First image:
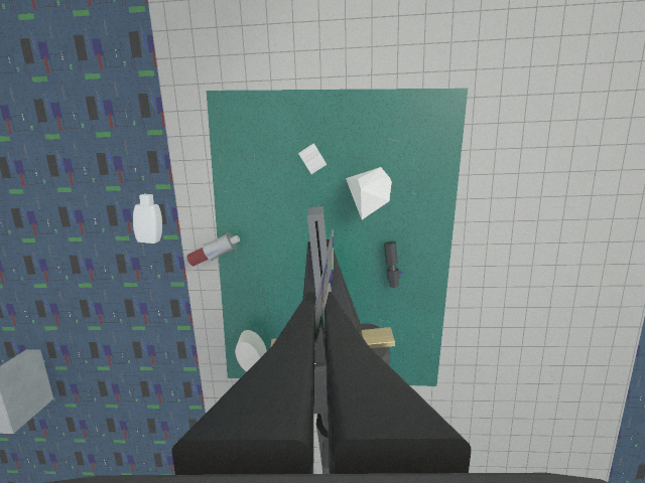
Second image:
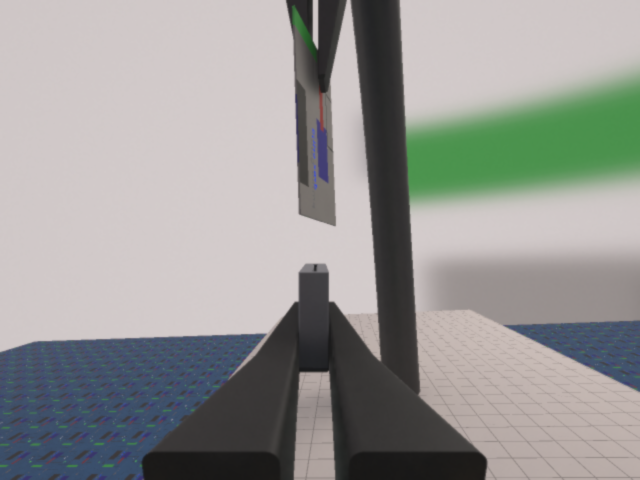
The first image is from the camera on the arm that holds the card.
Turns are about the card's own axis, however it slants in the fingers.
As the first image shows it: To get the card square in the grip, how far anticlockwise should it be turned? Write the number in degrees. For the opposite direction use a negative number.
+13

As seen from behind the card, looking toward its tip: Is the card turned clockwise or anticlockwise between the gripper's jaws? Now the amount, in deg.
13° clockwise

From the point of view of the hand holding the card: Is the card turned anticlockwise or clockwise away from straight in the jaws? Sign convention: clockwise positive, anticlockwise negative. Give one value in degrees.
+13

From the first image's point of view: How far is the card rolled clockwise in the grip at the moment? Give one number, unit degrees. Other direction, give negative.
+13
